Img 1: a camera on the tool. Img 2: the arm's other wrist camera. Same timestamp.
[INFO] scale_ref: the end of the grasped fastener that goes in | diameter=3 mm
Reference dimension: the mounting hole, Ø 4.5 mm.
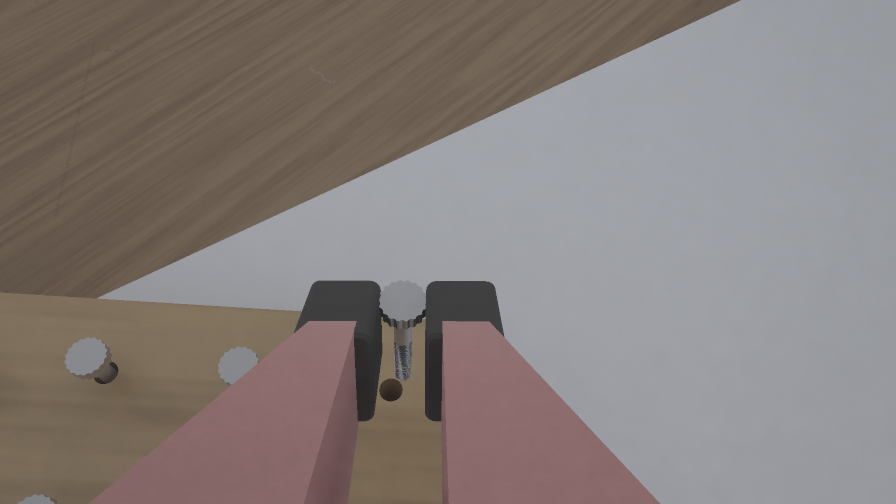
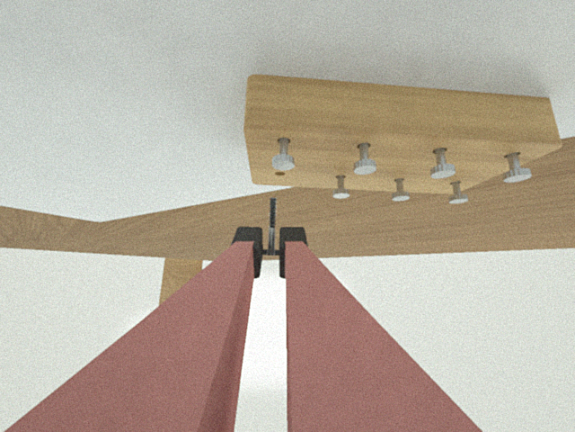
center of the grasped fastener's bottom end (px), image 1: [402, 373]
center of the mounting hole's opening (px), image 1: [390, 389]
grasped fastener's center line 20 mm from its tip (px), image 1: [403, 314]
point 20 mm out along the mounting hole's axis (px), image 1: [387, 352]
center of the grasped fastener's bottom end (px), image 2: [273, 197]
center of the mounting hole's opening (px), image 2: [279, 173]
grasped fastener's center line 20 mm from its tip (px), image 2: [271, 245]
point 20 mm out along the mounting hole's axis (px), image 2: [278, 218]
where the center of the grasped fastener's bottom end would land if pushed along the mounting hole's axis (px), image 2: [274, 173]
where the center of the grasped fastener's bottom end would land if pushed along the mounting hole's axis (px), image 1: [403, 393]
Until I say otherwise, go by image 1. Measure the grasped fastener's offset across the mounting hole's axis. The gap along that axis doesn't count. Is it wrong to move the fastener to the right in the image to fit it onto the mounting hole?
Yes
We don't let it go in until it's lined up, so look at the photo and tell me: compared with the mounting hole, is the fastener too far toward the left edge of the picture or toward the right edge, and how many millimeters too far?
Toward the right edge, 2.4 mm
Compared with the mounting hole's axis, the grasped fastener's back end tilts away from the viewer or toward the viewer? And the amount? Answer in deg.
away, 7°
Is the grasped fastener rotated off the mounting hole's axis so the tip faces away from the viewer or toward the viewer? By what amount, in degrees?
toward, 7°
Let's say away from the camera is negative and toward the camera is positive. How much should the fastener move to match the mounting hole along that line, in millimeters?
-0.8 mm
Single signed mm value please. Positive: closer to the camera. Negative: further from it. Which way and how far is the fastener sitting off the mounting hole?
0.8
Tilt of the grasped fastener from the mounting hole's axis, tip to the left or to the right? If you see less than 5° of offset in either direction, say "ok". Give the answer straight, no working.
ok
